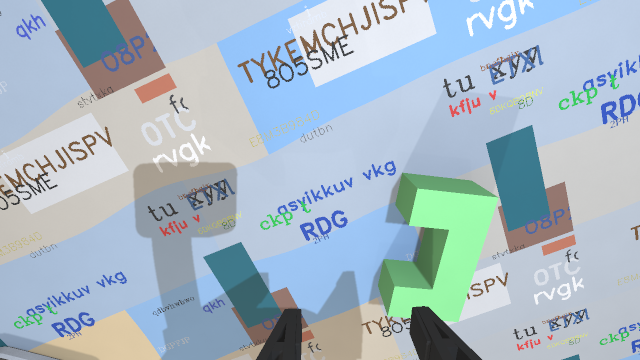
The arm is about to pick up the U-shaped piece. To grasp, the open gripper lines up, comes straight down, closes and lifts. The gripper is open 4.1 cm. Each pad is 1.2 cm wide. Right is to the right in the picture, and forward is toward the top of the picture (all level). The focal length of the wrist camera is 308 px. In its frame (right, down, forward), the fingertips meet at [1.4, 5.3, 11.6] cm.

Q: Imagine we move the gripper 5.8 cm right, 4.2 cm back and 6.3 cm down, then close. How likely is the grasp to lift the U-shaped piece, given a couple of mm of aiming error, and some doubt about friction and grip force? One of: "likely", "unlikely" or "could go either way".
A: unlikely

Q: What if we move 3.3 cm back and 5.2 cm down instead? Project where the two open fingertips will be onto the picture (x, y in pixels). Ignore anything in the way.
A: [305, 299] and [377, 298]
